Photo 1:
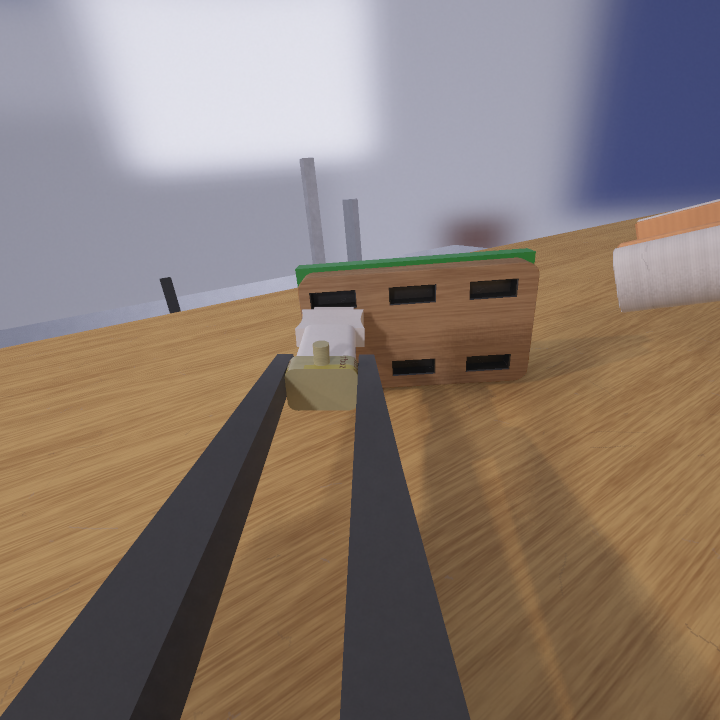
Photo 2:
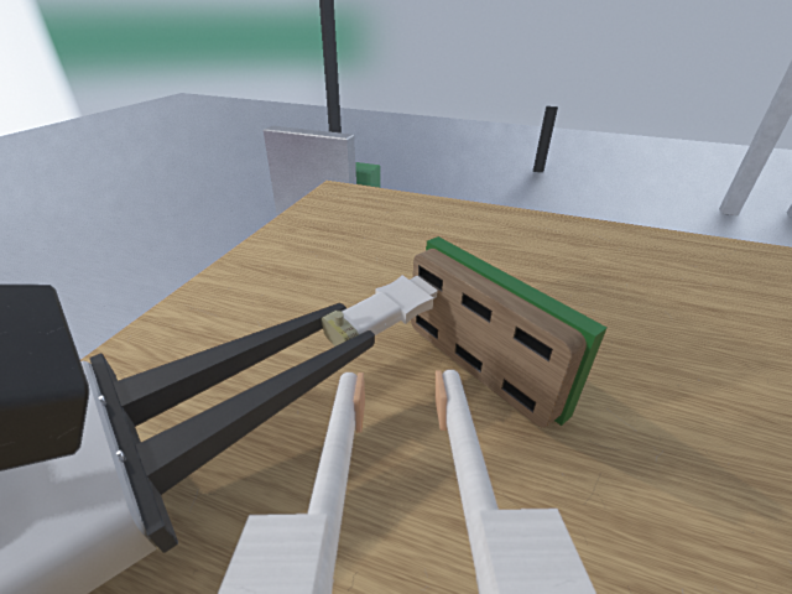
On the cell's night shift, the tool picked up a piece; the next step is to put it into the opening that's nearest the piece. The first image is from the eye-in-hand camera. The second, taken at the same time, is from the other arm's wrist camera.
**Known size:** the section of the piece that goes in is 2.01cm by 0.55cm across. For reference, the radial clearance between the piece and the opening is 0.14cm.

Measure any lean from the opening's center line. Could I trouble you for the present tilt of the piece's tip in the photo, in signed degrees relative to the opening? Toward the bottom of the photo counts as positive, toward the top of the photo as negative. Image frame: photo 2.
-4°

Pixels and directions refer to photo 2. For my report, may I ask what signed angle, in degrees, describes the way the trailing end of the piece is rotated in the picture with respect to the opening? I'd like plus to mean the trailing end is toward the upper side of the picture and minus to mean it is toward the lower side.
-4°

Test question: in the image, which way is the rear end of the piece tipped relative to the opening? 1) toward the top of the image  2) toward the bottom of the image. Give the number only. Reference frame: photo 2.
2

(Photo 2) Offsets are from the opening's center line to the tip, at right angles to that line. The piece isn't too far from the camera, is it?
Yes, it is.

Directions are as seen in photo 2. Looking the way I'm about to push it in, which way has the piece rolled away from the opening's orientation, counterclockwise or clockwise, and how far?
Clockwise, 4°.

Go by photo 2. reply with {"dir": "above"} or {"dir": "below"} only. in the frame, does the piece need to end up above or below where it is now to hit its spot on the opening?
{"dir": "above"}
